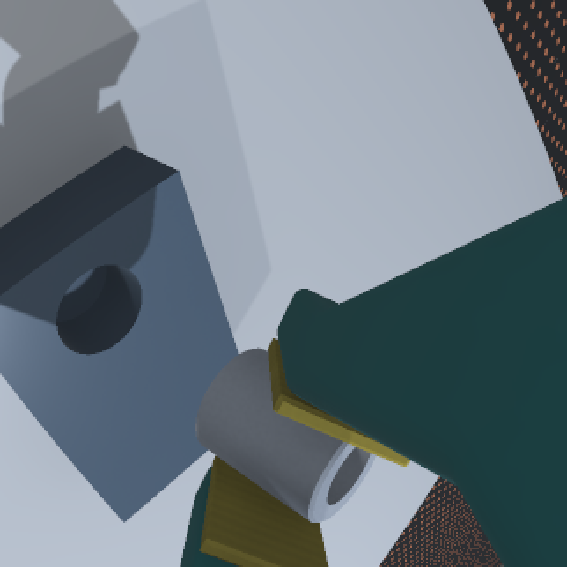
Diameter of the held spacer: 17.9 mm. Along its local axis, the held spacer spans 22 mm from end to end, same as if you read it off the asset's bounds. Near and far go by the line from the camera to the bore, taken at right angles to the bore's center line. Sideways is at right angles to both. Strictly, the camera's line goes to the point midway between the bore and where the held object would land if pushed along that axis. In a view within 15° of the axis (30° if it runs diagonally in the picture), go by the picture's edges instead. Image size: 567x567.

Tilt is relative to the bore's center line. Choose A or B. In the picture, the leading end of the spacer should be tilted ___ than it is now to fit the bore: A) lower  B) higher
B
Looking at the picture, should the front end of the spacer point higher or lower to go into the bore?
higher
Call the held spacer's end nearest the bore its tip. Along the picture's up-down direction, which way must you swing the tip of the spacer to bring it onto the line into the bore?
Upward
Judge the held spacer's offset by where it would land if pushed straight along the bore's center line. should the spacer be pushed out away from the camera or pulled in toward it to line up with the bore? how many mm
pulled in toward the camera, 4 mm
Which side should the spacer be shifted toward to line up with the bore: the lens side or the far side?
the lens side
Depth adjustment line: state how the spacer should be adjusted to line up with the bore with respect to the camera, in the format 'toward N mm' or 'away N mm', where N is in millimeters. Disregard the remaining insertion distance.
toward 4 mm
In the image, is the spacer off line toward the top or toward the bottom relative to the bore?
Toward the top
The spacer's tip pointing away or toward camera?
toward
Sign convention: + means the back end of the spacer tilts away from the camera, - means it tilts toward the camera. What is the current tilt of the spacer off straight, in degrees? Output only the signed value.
+4.3
